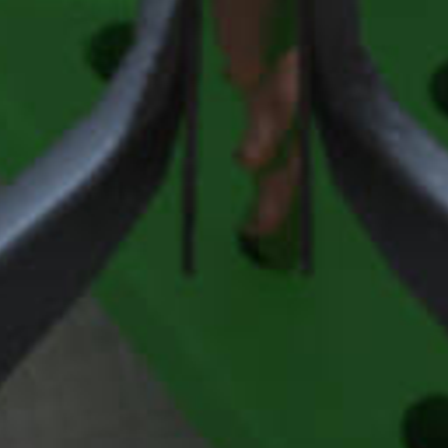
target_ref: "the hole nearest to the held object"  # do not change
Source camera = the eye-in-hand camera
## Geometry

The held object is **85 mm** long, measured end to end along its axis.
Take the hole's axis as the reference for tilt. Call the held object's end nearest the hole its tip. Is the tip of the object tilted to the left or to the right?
The tip is tilted to the right.
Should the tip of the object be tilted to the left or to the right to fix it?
The tip should be tilted to the left.
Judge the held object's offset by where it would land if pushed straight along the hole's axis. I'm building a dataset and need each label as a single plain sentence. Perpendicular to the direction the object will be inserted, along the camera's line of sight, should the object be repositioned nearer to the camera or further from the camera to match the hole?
It should be repositioned further from the camera.
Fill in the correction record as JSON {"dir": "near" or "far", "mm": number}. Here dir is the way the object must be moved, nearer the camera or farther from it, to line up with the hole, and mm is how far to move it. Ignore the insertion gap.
{"dir": "far", "mm": 2.3}
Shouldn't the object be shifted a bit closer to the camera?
No
